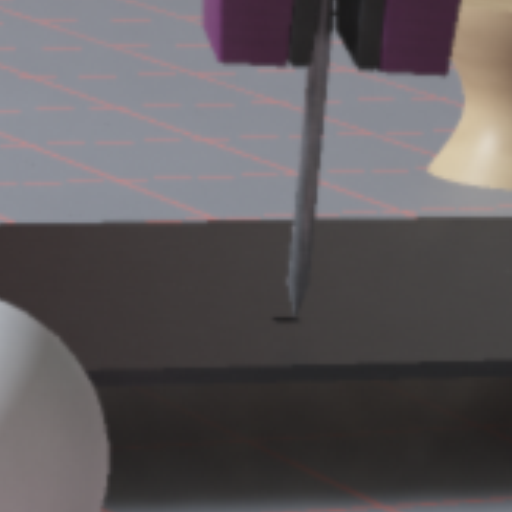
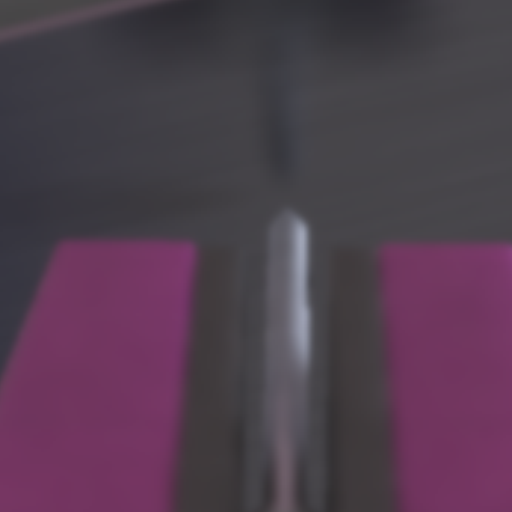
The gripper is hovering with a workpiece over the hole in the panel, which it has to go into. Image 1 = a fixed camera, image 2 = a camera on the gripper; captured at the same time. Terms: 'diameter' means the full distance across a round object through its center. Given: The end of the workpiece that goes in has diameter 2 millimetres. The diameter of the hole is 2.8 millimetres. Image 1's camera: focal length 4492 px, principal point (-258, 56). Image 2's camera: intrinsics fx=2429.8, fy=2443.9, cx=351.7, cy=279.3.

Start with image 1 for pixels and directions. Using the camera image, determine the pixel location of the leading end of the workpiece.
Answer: (295, 314)
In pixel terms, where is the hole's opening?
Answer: (286, 319)
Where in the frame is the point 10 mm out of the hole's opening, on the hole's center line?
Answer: (292, 218)
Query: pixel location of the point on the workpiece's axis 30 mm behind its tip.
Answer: (323, 9)
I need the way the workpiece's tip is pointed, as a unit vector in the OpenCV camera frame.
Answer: [-0.06, 0.97, 0.24]
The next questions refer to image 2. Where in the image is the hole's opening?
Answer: (287, 280)
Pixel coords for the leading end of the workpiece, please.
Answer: (287, 210)
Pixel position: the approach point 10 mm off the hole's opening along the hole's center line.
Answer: (290, 370)
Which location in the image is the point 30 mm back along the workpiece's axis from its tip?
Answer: (285, 468)
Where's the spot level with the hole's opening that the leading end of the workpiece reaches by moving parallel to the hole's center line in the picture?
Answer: (286, 197)
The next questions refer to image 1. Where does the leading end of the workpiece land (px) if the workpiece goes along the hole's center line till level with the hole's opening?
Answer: (294, 331)
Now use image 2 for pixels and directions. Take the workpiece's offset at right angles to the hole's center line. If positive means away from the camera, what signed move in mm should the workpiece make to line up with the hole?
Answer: +5.6 mm
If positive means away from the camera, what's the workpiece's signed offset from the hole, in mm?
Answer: -5.6 mm
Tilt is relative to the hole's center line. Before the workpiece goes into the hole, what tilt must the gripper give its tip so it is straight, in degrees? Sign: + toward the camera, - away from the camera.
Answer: +5.0°
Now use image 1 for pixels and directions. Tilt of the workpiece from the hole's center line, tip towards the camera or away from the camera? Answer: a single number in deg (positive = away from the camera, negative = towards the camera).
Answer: 4.8
